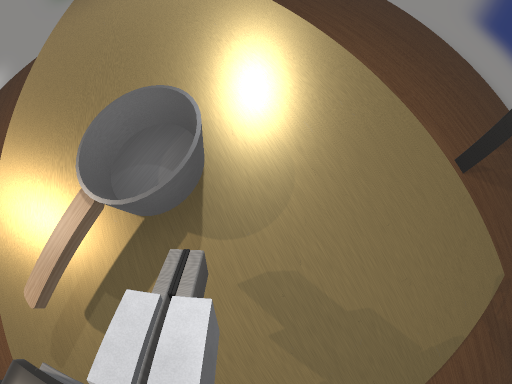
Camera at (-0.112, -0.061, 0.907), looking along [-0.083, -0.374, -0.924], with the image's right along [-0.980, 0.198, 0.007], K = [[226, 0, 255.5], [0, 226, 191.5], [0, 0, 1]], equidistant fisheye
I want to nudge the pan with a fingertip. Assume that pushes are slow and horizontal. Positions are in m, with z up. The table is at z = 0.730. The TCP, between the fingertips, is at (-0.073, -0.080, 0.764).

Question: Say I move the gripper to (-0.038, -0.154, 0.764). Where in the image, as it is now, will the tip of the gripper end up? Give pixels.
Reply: (139, 170)

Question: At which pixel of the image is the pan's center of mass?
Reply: (138, 162)

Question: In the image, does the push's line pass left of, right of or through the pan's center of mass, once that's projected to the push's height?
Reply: Through it

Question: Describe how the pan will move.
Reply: It slides along with almost no turn.

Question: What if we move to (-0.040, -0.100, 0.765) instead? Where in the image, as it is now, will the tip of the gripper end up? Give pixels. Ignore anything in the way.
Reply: (140, 238)

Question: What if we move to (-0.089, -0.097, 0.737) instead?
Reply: (215, 239)
